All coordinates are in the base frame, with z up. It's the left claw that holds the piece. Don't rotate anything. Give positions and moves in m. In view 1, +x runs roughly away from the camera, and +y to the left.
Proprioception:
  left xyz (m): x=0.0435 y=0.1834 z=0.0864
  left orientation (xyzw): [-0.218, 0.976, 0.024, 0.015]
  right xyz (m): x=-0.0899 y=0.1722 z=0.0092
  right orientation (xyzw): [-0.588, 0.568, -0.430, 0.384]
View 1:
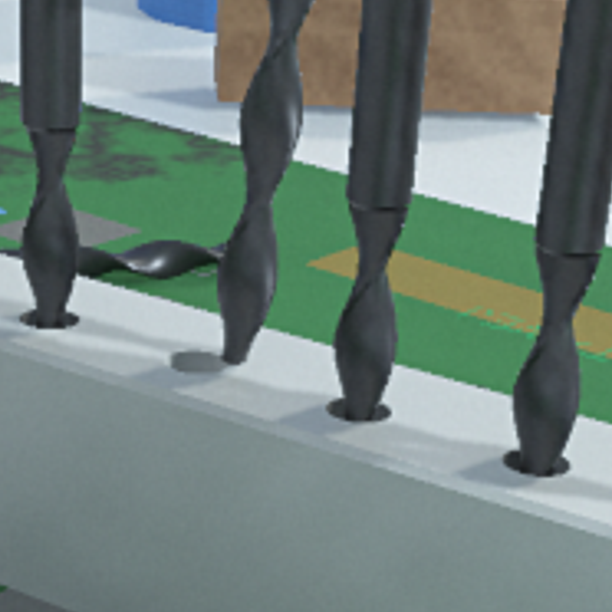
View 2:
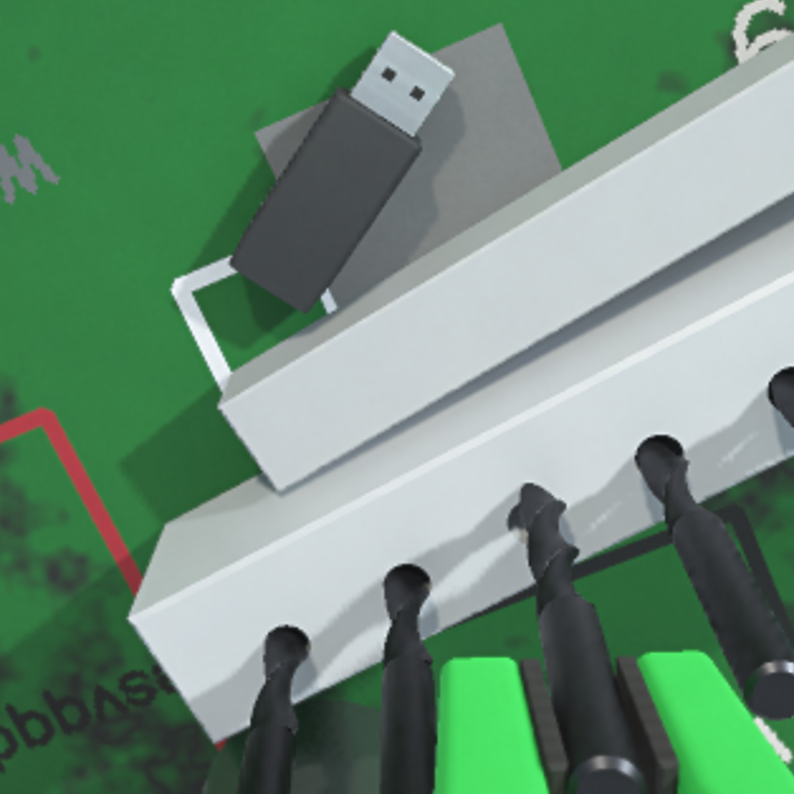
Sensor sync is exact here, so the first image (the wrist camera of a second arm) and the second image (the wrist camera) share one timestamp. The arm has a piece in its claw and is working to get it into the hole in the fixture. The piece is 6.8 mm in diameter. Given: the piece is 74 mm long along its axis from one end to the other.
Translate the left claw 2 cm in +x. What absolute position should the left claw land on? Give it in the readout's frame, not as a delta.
x=0.0635 y=0.1834 z=0.0864
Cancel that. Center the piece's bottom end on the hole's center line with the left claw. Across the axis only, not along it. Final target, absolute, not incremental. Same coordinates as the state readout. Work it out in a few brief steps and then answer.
Now at x=0.0435 y=0.1834 z=0.0864
Move by x=-0.0006 y=0.0042 z=0.0000
x: 0.0435 - 0.0006 = 0.0429
y: 0.1834 + 0.0042 = 0.1876
z: 0.0864 + 0.0000 = 0.0864
So: x=0.0429 y=0.1876 z=0.0864
